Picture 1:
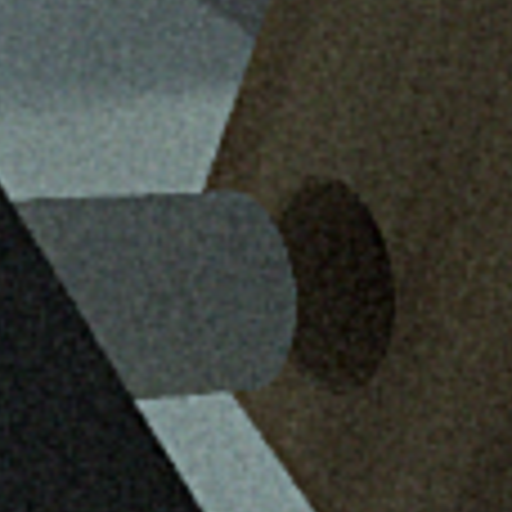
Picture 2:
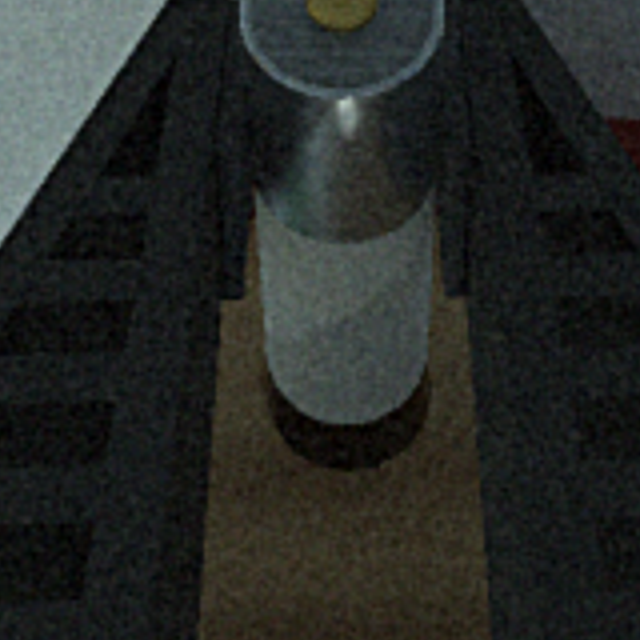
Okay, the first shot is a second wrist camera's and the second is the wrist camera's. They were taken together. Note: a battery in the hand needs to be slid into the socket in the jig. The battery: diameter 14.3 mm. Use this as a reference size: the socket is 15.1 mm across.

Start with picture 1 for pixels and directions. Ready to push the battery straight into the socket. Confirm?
Yes. It's lined up and straight, so push it straight in.
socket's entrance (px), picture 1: (325, 283)
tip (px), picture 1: (241, 289)
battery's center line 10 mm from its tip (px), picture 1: (125, 296)
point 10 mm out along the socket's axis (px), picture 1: (213, 289)
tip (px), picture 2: (347, 345)
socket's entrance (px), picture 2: (349, 384)
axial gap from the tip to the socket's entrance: 7.5 mm
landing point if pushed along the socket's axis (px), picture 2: (347, 384)
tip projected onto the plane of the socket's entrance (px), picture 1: (324, 284)
